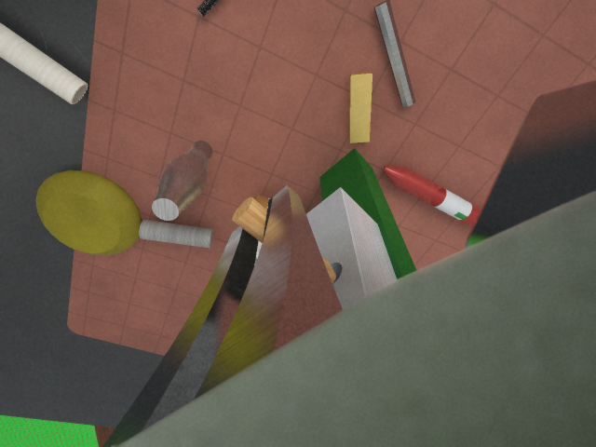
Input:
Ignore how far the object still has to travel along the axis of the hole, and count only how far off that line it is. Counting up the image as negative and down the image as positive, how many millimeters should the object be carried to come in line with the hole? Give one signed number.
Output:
-1.8 mm
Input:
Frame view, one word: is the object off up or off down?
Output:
down
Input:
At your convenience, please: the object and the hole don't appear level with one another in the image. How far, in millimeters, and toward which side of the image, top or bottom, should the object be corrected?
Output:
Toward the top, 1.8 mm
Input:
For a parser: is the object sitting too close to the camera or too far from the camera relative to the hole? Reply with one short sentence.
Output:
It is too close to the camera.
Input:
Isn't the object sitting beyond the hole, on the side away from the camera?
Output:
No
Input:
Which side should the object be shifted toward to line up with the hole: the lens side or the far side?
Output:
the far side
